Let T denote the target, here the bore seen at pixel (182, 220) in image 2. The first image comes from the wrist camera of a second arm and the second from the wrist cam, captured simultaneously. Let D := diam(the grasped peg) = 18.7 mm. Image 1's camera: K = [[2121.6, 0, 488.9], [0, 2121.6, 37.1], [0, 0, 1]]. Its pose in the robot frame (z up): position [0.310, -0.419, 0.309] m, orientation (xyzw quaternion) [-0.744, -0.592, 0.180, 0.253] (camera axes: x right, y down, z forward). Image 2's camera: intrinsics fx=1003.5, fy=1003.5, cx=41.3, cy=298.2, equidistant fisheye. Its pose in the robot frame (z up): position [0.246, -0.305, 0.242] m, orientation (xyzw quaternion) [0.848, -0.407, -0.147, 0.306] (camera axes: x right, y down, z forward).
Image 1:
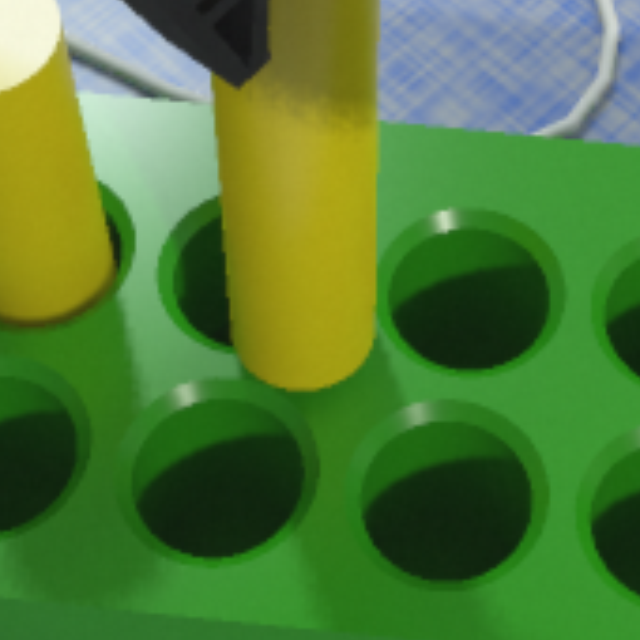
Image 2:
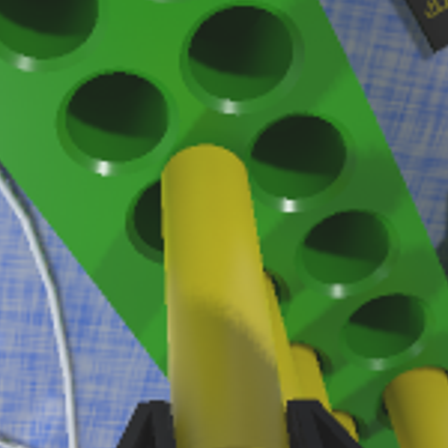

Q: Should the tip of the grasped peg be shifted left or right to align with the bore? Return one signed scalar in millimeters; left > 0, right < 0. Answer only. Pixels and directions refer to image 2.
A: 6.4
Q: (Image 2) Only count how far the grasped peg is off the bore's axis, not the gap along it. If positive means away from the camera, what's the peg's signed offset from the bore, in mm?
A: -10.5 mm
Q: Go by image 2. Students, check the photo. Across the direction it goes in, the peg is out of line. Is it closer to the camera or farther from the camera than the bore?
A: Closer
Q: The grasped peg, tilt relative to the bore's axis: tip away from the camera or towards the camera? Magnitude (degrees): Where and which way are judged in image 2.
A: 1° towards
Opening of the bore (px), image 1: (253, 269)
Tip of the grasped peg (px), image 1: (303, 327)
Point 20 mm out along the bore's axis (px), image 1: (244, 190)
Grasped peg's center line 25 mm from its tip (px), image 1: (299, 216)
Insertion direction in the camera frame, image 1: [-0.03, 0.59, 0.81]
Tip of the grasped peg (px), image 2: (204, 181)
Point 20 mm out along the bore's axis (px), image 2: (193, 276)
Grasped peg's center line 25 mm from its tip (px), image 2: (212, 255)
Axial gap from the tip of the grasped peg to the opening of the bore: 2.3 mm
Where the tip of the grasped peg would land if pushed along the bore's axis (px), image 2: (202, 176)
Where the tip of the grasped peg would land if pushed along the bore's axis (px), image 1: (304, 336)
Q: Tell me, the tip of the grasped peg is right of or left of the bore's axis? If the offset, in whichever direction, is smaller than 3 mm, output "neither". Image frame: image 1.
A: Right
